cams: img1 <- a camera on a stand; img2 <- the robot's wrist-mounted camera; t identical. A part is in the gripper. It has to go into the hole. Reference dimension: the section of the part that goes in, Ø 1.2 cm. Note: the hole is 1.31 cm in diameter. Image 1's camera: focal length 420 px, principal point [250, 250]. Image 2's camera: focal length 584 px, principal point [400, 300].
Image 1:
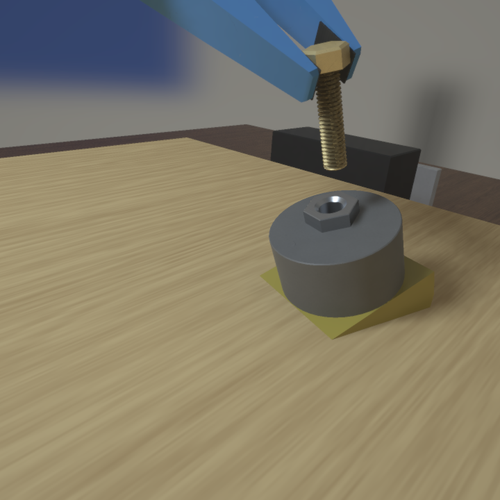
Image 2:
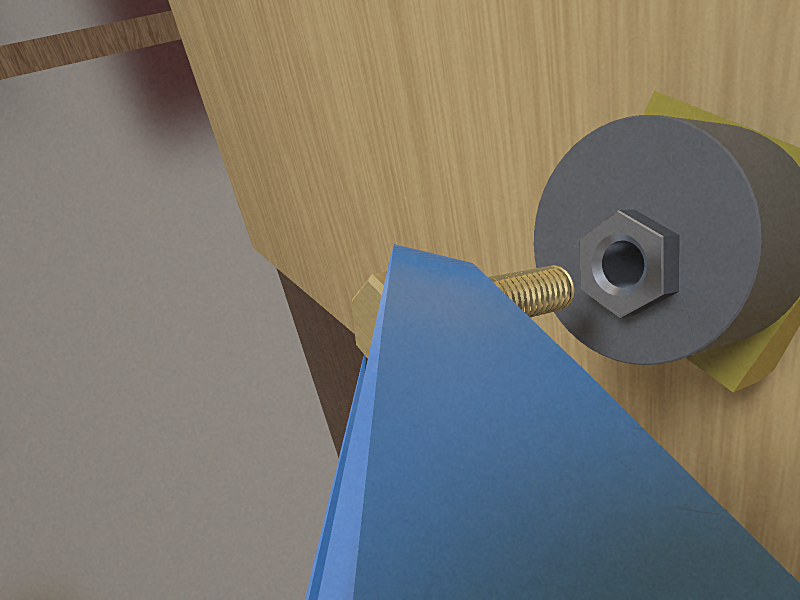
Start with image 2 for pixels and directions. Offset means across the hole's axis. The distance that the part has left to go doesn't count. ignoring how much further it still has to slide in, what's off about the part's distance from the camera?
it's too far

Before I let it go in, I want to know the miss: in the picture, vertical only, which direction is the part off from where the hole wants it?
Down

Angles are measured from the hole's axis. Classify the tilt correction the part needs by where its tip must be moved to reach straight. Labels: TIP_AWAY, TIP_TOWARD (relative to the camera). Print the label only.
TIP_AWAY

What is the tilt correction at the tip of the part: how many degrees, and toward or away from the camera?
2° away from the camera

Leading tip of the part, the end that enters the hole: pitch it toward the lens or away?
Away

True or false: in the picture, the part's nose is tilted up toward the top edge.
True

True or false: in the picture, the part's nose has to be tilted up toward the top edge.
False
